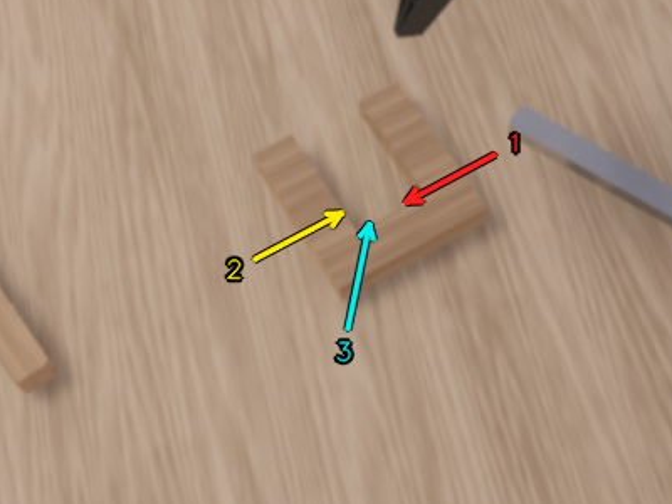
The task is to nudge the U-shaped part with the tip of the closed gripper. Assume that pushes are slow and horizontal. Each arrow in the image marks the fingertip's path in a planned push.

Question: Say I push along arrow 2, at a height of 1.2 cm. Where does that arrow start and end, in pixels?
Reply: From [255, 259] to [341, 213]

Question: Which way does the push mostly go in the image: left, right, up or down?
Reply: right

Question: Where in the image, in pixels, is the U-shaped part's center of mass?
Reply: [375, 196]

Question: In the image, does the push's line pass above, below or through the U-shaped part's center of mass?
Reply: Through it

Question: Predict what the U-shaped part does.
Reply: It slides along with almost no turn.
